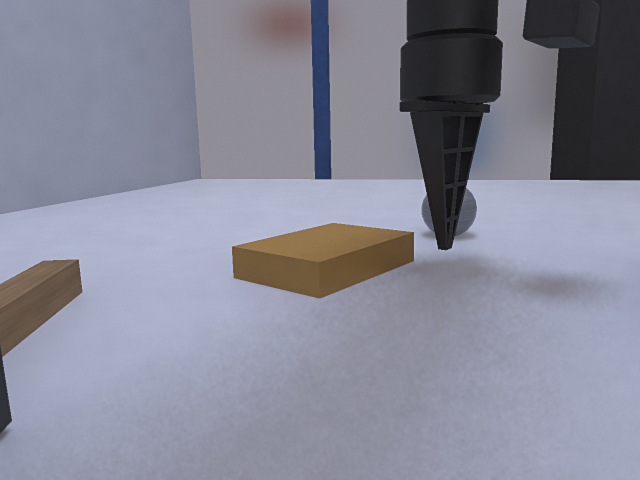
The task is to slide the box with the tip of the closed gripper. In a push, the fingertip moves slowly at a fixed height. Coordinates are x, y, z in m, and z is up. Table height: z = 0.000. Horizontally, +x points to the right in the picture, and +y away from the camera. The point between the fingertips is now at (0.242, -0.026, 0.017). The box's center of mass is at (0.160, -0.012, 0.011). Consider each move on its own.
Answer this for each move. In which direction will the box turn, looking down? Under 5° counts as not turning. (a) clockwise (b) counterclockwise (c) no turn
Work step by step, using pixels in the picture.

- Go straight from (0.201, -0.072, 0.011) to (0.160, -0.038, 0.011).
Center of mass: (327, 254)
Path: (396, 276) to (328, 264)
Looking along the push, its line passes 0.020 m left of the center of mass.
Pushing on the left turns it clockwise.
Answer: a

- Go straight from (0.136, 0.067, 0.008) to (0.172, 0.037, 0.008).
Center of mass: (327, 254)
Path: (298, 237) to (341, 244)
Looking along the push, its line passes 0.046 m left of the center of mass.
Pushing on the left turns it clockwise.
Answer: a

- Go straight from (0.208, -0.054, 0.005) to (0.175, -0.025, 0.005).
Center of mass: (327, 254)
Path: (402, 277) to (349, 266)
Looking along the push, its line passes 0.001 m right of the center of mass.
That leaves almost no lever to turn it.
Answer: c

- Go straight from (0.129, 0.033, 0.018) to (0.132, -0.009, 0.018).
Center of mass: (327, 254)
Path: (288, 234) to (288, 244)
Looking along the push, its line passes 0.028 m right of the center of mass.
Pushing on the right turns it counterclockwise.
Answer: b

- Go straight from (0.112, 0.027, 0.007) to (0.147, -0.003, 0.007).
Center of mass: (327, 254)
Path: (266, 250) to (310, 257)
Looking along the push, its line passes 0.001 m right of the center of mass.
That leaves almost no lever to turn it.
Answer: c
